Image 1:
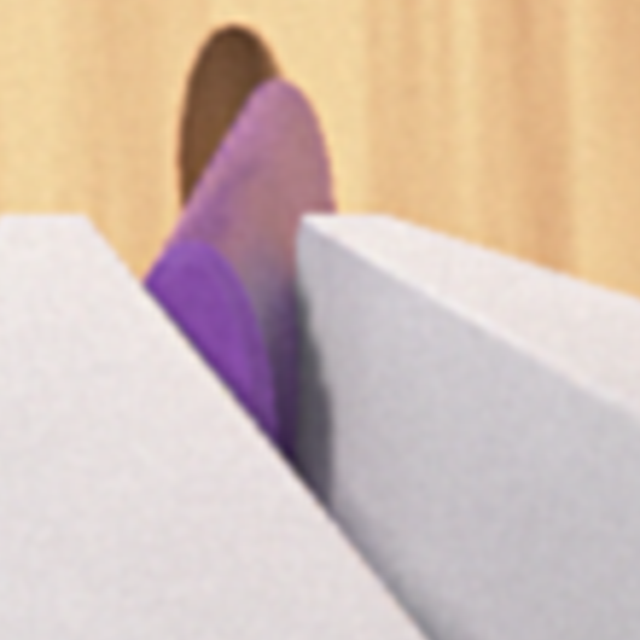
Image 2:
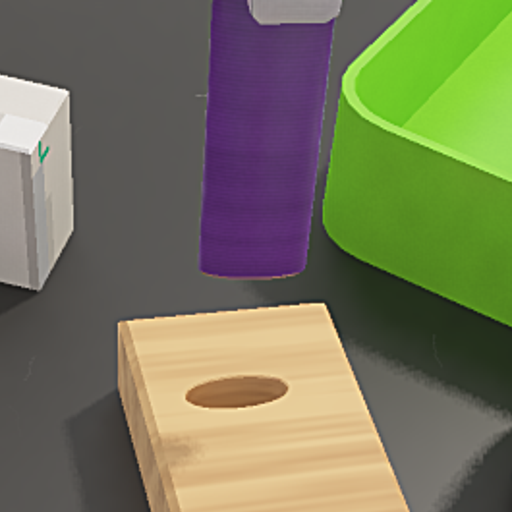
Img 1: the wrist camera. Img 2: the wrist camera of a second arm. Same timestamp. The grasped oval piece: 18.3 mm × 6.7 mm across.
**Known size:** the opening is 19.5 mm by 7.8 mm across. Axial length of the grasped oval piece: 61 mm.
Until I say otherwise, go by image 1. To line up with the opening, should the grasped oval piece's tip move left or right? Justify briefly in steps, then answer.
Tip at (278, 238), opening at (239, 173)
Gap along the axis ≈ 26.0 mm
Pushed straight in, it lands at (228, 164)
Its miss has a component of 11.4 px left
Scale that way ≈ 15.42 px/mm
Offset = 11.4 / 15.42 = 0.7 mm
So: right
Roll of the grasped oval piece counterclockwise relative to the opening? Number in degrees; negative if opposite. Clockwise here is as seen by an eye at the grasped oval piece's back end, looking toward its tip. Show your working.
Across its tip, its midline runs from (232, 236) to (324, 239)
Matched to the opening, that would run from (232, 239) to (324, 236)
So it's rolled about 3° clockwise
So: -3
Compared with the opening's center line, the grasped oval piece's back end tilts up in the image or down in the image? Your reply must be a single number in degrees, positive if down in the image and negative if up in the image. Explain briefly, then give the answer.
Tip at (278, 238)
30 mm back along its center line: (242, 334)
If it were straight, that would be at (356, 354)
The difference has a component of 17.4 px up in the image
At about 20.7 px/mm, that's 17.4 / 20.7 = 0.8 mm
Its back end leans asin(0.8 / 30) = 2° that way, so its tip points down in the image
So: -2
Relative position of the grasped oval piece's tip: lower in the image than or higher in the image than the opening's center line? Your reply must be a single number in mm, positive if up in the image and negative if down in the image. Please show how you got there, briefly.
Tip at (278, 238), opening at (239, 173)
Gap along the axis ≈ 26.0 mm
Pushed straight in, it lands at (228, 164)
Its miss has a component of 8.3 px up in the image
Scale that way ≈ 15.23 px/mm
Offset = 8.3 / 15.23 = 0.5 mm
So: 0.5
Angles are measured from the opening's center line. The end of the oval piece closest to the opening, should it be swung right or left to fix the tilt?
It should be swung left.
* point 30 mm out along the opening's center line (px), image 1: (300, 261)
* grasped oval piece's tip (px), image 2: (251, 271)
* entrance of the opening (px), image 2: (237, 391)
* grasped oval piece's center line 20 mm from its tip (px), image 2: (262, 151)
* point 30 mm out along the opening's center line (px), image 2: (251, 254)
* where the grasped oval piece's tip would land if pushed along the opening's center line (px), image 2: (239, 388)
